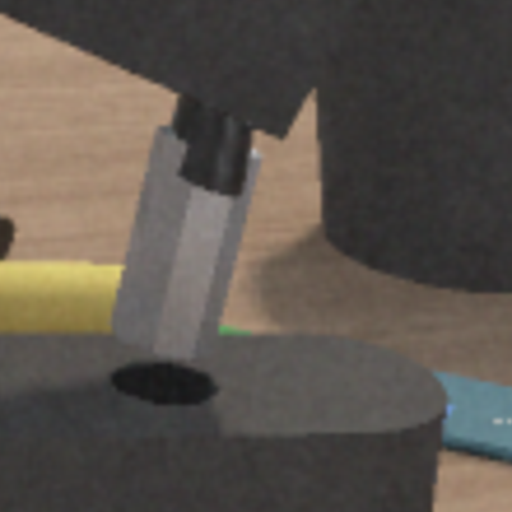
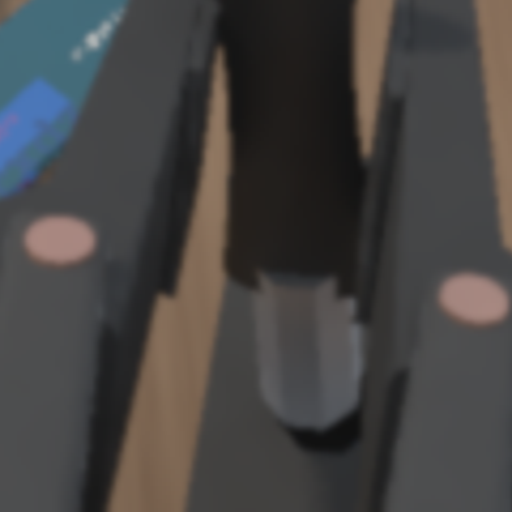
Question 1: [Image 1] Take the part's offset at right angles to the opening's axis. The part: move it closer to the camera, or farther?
Closer
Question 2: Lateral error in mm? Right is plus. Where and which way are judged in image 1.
-1 mm
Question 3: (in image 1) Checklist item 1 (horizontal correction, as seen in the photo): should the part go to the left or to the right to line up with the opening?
Right
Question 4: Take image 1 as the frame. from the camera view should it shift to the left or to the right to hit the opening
to the right
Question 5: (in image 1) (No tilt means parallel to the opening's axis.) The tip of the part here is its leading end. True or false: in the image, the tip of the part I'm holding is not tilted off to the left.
False
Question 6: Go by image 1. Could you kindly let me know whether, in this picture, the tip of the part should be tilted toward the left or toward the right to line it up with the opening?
The tip should be tilted toward the right.
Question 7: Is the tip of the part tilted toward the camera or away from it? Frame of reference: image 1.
toward
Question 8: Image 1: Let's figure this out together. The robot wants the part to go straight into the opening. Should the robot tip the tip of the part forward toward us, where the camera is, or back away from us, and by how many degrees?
Back away from us, 8 degrees.
